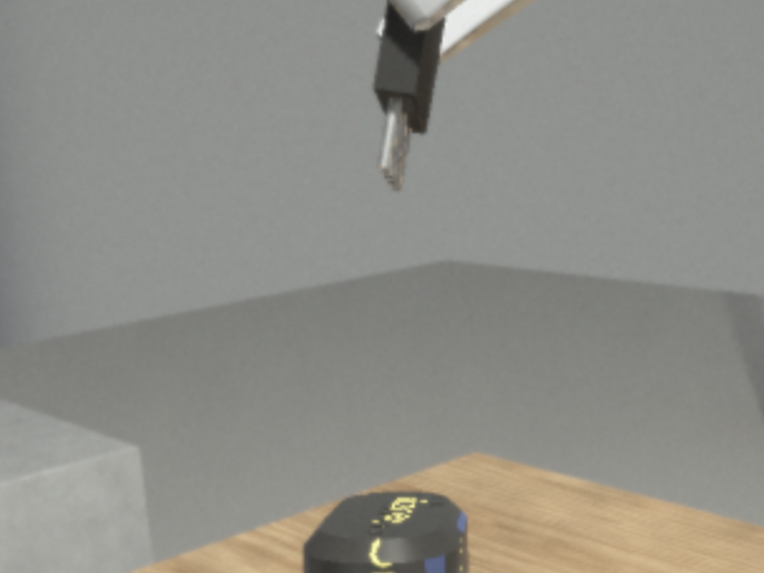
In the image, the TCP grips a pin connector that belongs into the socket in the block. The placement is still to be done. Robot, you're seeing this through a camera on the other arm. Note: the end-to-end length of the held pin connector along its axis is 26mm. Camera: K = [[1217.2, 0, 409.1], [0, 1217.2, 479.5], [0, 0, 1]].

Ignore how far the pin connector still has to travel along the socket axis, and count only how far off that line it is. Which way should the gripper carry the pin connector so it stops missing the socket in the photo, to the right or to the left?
It should carry it to the left.
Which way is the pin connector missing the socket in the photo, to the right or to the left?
It's missing it to the right.
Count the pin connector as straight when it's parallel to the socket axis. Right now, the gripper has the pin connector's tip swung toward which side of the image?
Left
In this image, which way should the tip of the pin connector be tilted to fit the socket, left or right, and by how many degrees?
Right, 11 degrees
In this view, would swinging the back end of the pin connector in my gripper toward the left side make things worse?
No
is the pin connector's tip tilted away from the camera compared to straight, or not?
no
